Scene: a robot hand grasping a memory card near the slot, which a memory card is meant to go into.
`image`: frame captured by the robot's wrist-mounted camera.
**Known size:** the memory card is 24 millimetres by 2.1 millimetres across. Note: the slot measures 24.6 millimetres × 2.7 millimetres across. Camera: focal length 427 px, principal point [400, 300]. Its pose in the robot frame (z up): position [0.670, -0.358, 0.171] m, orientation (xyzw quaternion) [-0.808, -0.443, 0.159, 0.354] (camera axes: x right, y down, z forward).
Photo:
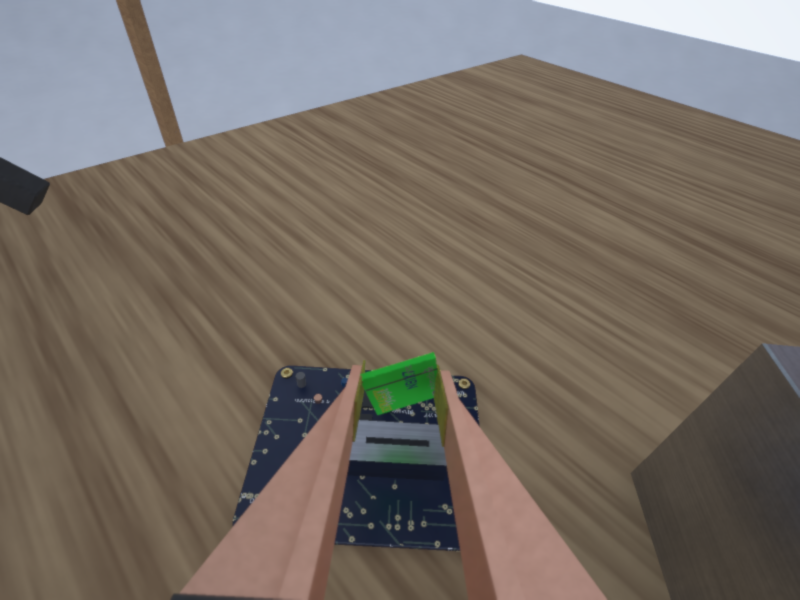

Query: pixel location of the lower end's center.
[408, 402]

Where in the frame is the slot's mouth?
[397, 441]

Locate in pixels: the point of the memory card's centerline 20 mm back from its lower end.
[401, 381]

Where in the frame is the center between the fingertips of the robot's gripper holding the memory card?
[399, 379]

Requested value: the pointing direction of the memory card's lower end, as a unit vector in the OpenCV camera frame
[0.12, 0.55, 0.83]

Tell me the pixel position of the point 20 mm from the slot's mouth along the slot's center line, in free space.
[400, 414]

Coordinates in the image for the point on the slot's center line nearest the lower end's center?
[400, 416]

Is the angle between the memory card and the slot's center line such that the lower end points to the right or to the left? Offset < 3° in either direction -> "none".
right

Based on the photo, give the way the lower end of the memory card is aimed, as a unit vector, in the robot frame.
[-0.07, 0.26, -0.96]

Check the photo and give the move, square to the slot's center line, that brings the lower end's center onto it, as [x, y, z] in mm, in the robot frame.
[3.0, -5.6, 0.0]

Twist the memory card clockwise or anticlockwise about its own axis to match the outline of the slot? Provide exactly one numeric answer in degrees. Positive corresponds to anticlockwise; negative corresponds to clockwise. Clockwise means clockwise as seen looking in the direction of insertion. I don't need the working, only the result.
-16.7

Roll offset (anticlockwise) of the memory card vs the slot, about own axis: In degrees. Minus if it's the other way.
16.7

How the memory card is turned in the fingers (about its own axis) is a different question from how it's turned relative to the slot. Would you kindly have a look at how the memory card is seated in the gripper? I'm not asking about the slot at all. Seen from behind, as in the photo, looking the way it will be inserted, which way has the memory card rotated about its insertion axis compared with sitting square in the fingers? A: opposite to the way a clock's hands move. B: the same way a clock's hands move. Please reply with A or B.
A

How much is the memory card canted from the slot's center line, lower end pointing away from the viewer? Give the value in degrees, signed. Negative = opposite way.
13.2

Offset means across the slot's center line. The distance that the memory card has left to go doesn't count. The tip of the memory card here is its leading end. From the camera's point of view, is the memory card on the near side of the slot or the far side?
The far side.

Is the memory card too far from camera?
Yes
